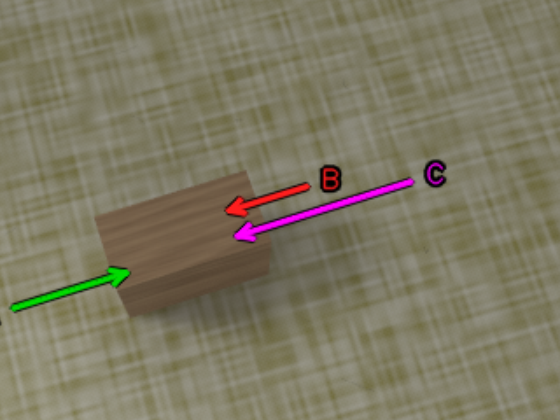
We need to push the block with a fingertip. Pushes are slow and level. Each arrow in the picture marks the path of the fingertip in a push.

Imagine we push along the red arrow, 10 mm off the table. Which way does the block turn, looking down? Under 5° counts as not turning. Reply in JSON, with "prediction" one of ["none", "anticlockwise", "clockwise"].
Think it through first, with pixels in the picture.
The push goes from (307, 186) to (229, 210).
In the picture, it goes mostly left.
The center of mass is at (185, 247). Projected to the push's height, it's at (186, 252).
The push's line passes above the center of mass.
Pushing left, above the center of mass, turns it counterclockwise.
Answer: {"prediction": "anticlockwise"}
